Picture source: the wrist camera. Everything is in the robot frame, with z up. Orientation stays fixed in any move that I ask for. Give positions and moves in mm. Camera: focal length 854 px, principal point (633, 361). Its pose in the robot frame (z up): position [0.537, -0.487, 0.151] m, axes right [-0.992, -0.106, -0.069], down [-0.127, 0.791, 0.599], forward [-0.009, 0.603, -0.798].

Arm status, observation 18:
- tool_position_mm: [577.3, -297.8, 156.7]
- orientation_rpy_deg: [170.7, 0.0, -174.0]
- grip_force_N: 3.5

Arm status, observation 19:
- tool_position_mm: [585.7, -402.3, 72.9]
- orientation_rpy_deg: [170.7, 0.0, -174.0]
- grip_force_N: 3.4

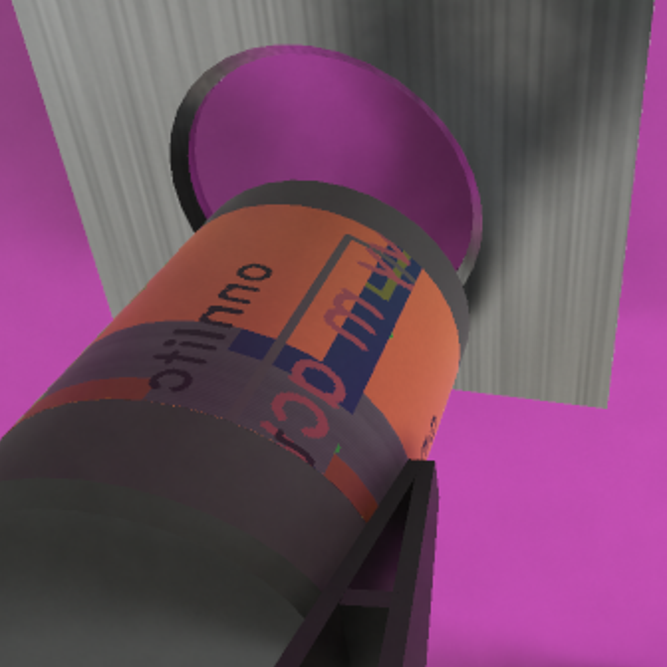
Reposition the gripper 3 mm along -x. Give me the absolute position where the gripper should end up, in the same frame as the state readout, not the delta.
[582.7, -402.3, 72.9]
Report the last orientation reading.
[170.7, 0.0, -174.0]
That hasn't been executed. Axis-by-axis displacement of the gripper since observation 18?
[8.4, -104.5, -83.8]
